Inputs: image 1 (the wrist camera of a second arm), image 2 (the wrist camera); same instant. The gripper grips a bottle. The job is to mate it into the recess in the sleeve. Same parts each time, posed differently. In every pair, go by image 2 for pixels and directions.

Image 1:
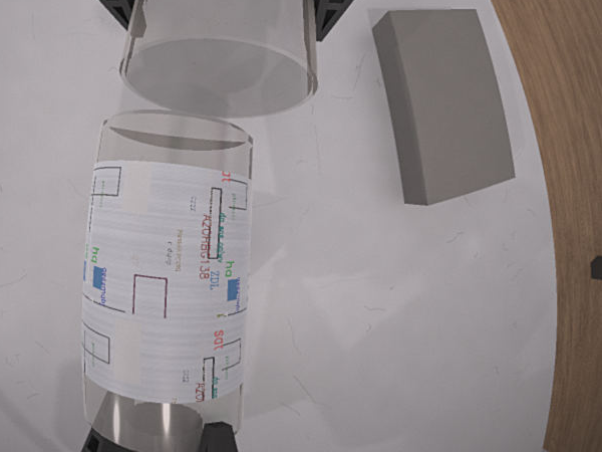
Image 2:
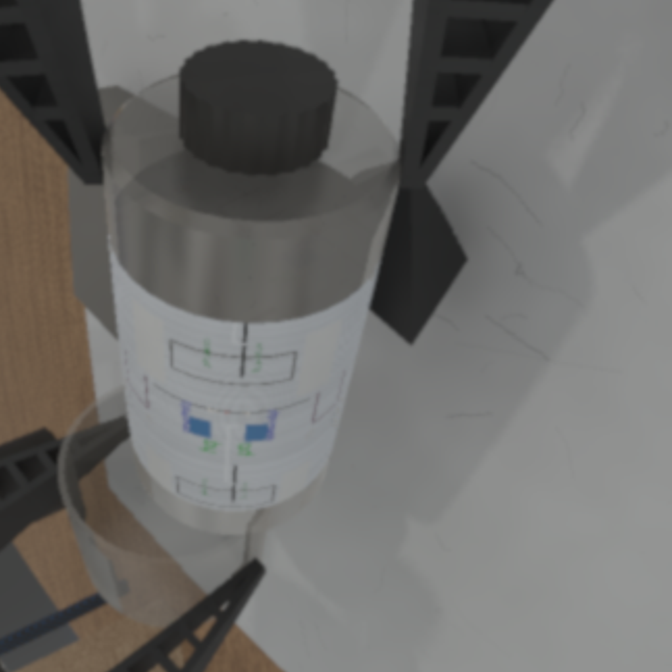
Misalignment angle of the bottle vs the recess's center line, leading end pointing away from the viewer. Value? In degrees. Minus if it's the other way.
0
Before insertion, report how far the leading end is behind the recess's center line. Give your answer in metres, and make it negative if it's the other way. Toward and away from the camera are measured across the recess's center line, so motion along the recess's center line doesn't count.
-0.004
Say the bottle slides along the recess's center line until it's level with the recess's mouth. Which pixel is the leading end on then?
(229, 474)
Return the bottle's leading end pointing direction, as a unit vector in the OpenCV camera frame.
[-0.11, 0.71, 0.70]

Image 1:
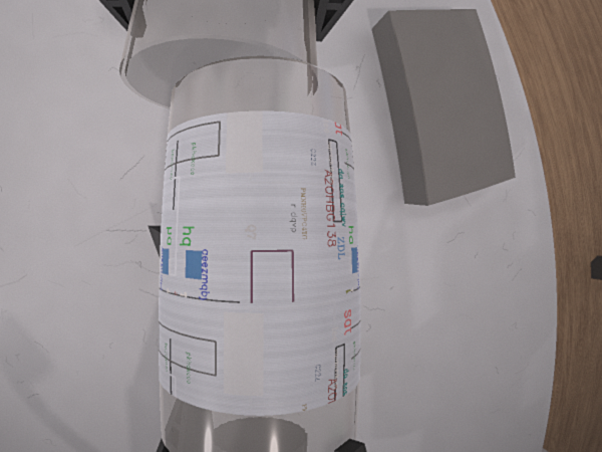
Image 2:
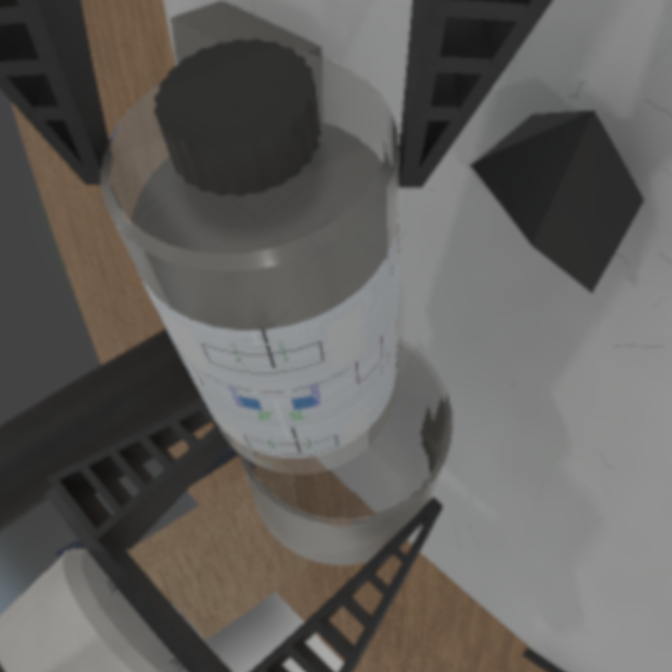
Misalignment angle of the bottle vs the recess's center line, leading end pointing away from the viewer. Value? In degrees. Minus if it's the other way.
0
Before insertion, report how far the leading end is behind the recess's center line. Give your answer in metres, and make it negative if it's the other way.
0.008
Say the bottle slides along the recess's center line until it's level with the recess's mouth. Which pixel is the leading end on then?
(303, 395)
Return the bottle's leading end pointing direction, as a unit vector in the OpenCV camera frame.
[0.09, 0.54, 0.83]

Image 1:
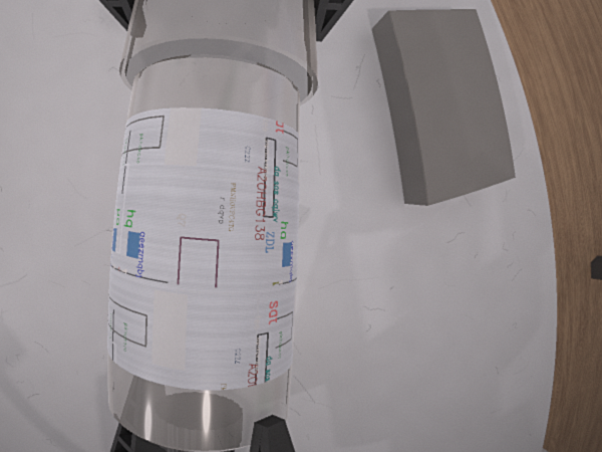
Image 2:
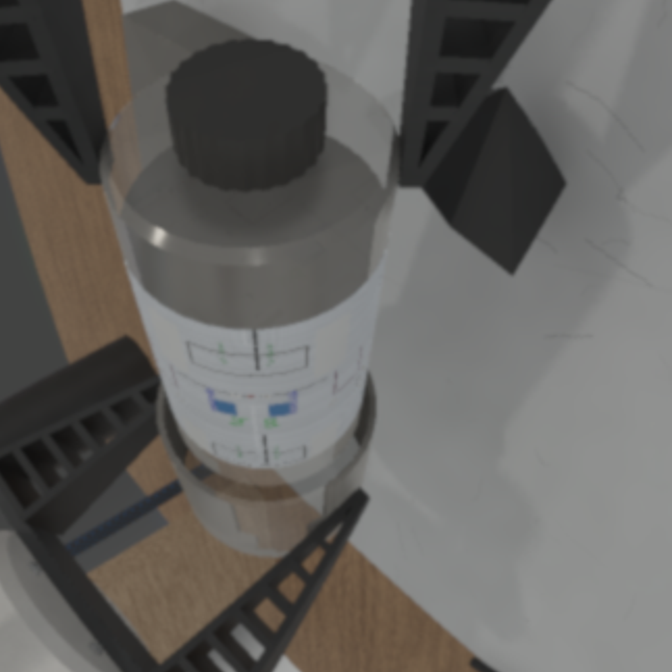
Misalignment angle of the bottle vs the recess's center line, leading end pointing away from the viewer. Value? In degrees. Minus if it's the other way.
0
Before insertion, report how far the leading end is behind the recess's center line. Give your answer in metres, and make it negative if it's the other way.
0.000
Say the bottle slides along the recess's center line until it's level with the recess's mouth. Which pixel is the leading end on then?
(267, 402)
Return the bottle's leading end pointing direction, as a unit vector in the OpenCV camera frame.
[-0.01, 0.58, 0.82]

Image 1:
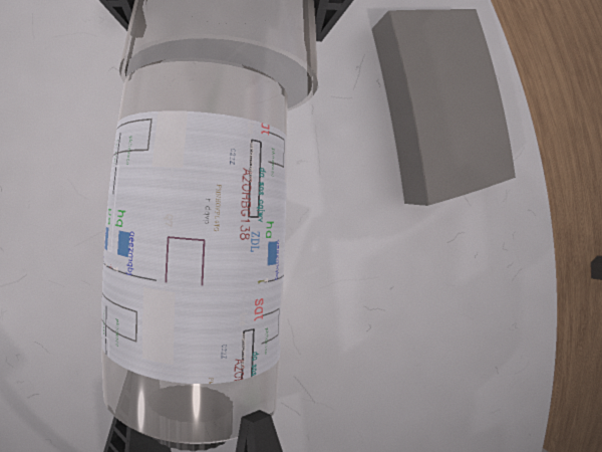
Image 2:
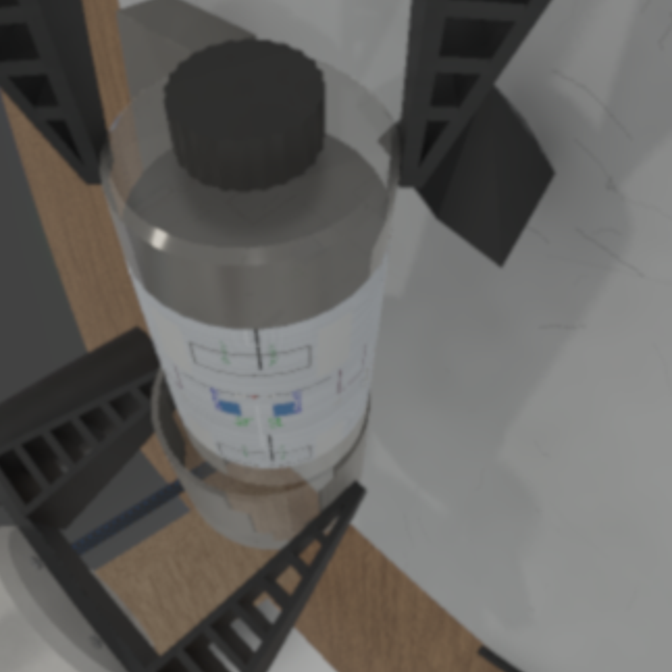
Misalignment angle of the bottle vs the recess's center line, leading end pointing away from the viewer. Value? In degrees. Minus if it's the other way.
-1
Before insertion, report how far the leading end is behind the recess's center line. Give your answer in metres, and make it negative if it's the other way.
-0.003
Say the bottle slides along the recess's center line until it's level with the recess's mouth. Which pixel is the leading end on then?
(274, 401)
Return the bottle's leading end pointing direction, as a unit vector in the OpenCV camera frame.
[0.01, 0.58, 0.82]

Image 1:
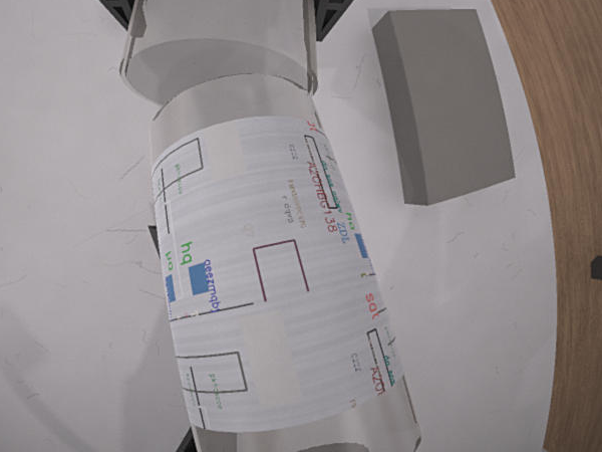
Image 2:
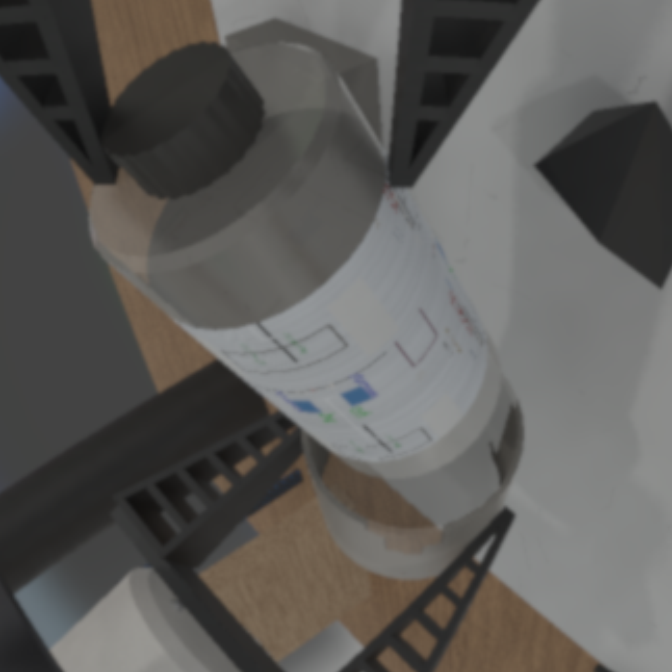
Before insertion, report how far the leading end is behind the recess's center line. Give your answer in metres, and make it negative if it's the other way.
0.007
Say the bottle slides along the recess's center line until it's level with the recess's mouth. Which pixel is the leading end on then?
(408, 407)
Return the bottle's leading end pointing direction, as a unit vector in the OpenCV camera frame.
[0.46, 0.53, 0.71]
